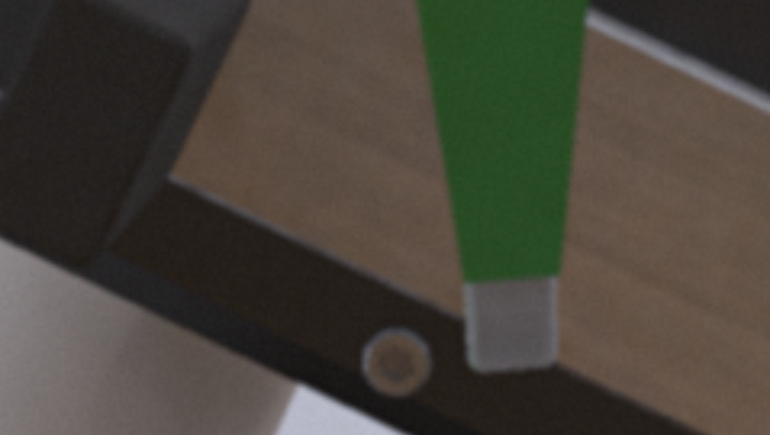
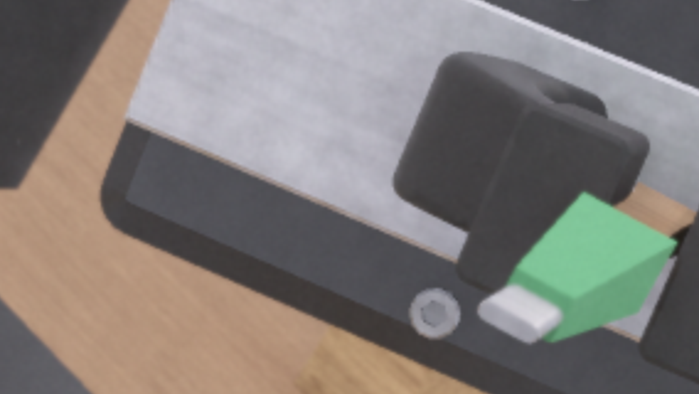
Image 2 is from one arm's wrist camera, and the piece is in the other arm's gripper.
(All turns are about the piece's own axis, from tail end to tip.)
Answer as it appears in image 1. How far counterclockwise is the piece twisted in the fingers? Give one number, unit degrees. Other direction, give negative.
5

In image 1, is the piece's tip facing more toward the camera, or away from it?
Away
